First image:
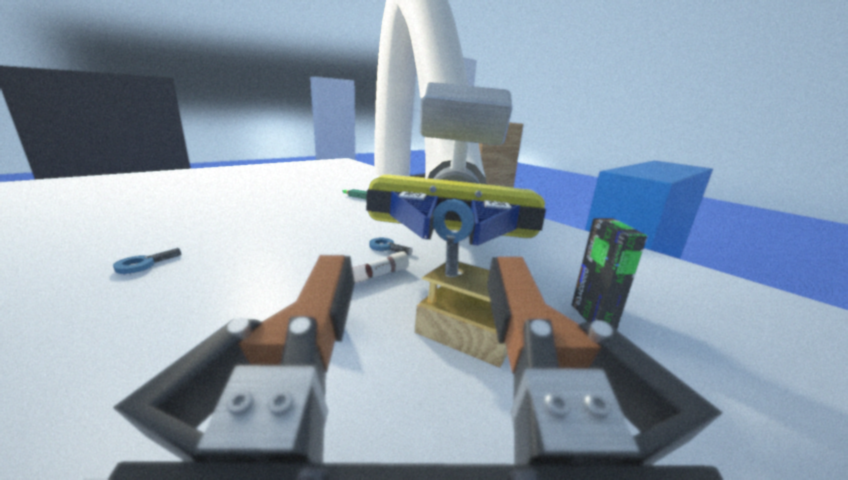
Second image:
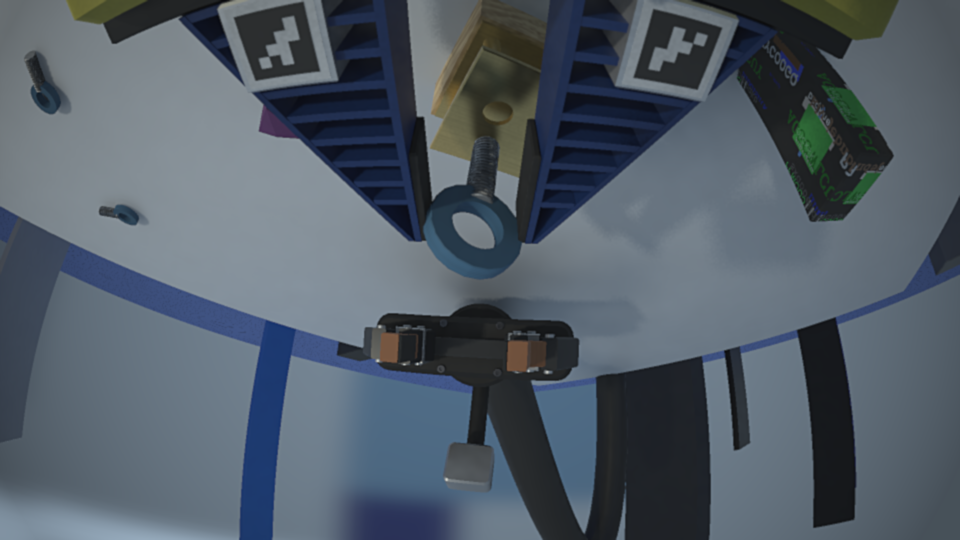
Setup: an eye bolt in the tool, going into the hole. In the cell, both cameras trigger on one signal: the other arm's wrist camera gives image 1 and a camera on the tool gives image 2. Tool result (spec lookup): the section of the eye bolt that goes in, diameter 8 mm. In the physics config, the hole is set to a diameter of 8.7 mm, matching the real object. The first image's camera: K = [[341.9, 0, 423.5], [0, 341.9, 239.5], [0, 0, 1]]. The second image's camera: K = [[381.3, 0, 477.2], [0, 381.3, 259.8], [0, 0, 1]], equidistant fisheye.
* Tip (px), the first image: (451, 274)
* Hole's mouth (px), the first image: (456, 271)
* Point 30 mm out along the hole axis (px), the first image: (462, 224)
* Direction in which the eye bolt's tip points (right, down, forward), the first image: [0.00, 0.97, 0.25]
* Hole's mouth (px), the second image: (497, 113)
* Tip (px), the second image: (486, 146)
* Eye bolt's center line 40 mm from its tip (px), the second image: (470, 255)
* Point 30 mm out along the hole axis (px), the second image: (501, 193)
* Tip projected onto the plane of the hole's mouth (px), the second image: (486, 142)
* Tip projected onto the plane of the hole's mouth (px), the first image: (451, 277)
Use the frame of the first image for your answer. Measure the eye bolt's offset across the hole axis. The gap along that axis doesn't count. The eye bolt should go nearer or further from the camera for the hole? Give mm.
Further, 11.0 mm.
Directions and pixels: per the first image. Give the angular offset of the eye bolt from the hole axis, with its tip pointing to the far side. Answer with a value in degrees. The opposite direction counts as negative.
-3
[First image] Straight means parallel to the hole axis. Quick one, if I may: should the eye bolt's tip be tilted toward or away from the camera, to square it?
Away
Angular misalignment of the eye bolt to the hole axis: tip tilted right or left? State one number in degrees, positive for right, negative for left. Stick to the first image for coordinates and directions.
6
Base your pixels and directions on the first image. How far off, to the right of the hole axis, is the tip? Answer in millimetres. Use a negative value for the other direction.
-2.5
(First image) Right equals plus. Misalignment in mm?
-2.5 mm
